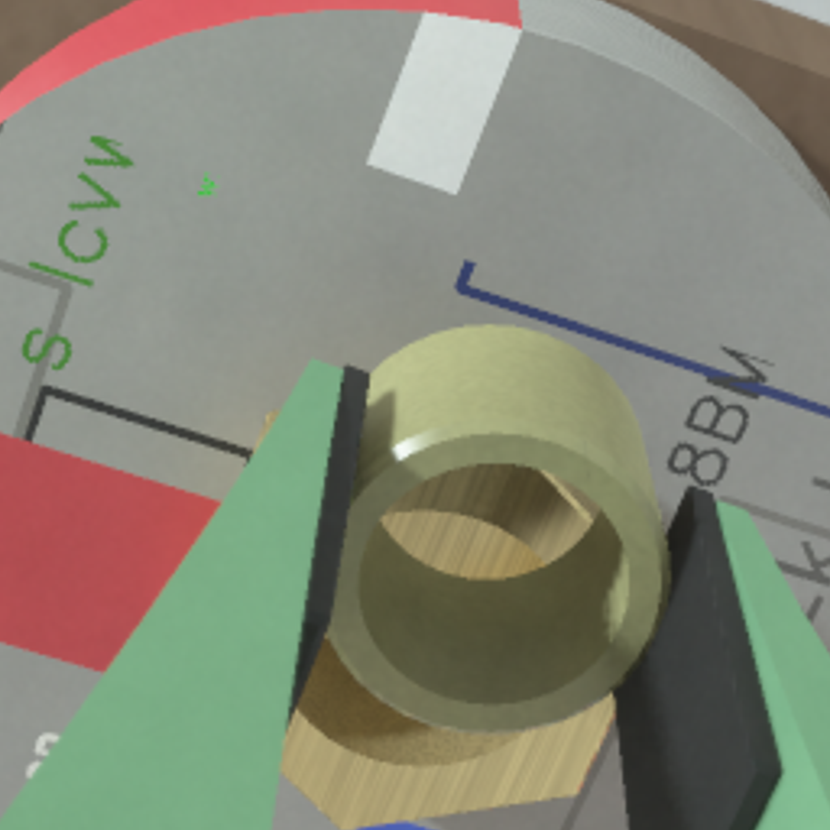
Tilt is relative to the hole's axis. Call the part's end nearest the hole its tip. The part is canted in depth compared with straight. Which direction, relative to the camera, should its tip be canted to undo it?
Toward the camera
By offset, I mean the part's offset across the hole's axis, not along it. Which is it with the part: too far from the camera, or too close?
Too close to the camera, 18.6 mm.
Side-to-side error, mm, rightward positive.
5.4 mm
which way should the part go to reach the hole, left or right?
left
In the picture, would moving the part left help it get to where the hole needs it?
Yes
